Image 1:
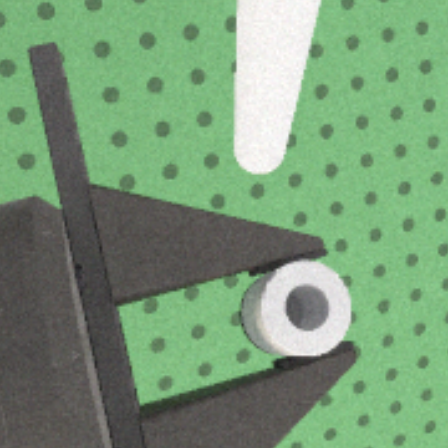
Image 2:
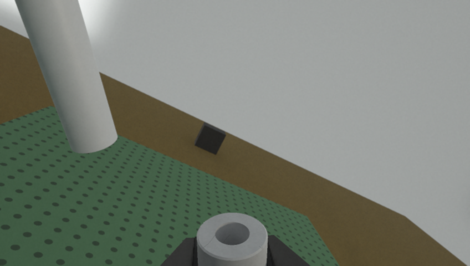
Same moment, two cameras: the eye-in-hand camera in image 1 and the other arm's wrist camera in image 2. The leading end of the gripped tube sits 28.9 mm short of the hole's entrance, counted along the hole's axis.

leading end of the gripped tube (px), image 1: (259, 149)
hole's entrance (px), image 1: (307, 307)
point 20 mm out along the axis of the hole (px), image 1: (335, 301)
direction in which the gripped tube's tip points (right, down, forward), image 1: [-0.02, 0.34, 0.94]
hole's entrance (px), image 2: (232, 232)
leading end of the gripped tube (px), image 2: (94, 141)
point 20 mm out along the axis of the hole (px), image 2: (232, 161)
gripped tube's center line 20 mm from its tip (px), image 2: (58, 32)
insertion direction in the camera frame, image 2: [0.00, 0.93, 0.36]
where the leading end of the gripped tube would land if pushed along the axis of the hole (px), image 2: (115, 261)
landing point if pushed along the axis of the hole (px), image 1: (232, 184)
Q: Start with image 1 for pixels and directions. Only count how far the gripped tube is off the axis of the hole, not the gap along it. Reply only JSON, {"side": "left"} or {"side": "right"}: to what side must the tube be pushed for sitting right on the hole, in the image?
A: {"side": "right"}
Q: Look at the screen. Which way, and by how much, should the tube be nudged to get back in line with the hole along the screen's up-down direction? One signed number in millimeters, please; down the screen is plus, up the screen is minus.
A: +23.6 mm
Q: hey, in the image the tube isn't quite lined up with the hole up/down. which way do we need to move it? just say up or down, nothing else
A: down
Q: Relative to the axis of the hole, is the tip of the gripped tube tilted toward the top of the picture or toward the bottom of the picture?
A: down
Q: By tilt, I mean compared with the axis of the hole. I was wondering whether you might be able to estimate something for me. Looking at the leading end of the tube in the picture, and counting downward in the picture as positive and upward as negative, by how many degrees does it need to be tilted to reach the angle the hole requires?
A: -3°
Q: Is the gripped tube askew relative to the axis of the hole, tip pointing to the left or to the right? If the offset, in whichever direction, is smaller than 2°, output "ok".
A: right
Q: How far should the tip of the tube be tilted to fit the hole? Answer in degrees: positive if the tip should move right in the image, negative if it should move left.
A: -8°
